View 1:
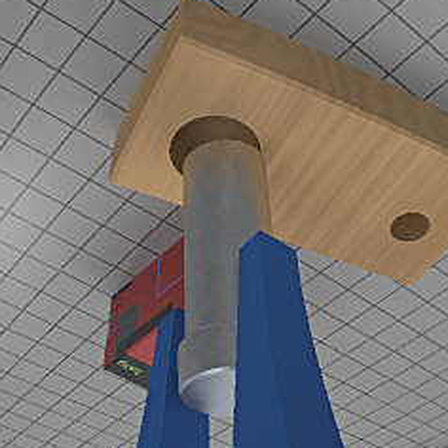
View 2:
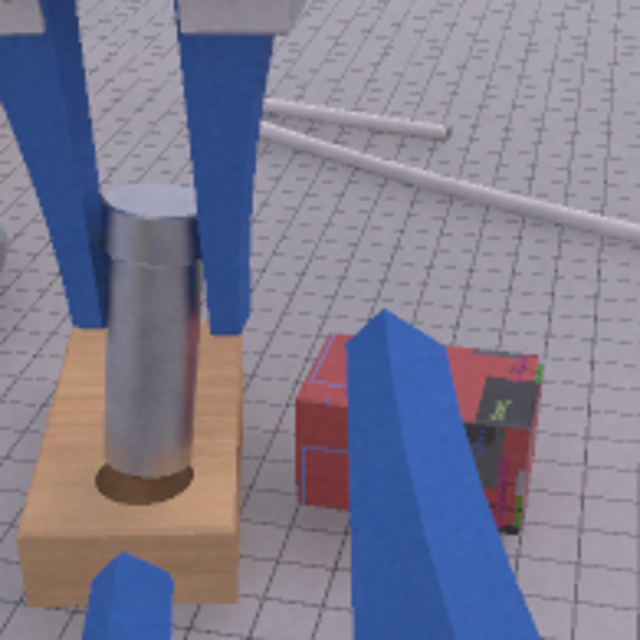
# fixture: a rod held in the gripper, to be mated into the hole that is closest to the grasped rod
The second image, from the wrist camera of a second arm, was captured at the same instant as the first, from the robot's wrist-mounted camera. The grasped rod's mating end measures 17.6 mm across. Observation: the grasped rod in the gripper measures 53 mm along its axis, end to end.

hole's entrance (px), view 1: [215, 152]
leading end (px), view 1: [224, 165]
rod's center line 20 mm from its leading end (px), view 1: [228, 241]
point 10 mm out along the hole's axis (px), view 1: [214, 183]
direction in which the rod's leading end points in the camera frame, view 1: [-0.03, -0.84, 0.54]
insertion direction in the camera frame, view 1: [0.01, -0.76, 0.65]
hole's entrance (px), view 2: [144, 476]
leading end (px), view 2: [147, 459]
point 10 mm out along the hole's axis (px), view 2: [140, 433]
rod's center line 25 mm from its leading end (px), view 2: [152, 343]
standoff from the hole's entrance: 2 mm
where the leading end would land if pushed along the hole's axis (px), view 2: [148, 469]
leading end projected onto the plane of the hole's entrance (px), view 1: [224, 158]
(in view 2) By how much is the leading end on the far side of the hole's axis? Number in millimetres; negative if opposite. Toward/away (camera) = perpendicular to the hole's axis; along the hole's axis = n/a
+2
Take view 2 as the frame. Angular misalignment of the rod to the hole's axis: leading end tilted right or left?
left
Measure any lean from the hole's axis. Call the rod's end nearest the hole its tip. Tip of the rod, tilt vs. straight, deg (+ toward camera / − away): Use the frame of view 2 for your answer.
5°
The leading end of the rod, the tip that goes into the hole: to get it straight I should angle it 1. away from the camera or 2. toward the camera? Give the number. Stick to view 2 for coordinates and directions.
1
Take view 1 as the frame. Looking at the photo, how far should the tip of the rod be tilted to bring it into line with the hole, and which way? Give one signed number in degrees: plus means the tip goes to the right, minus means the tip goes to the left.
2°
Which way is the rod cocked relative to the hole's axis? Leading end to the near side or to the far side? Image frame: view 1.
near side
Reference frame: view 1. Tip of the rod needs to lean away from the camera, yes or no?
Yes
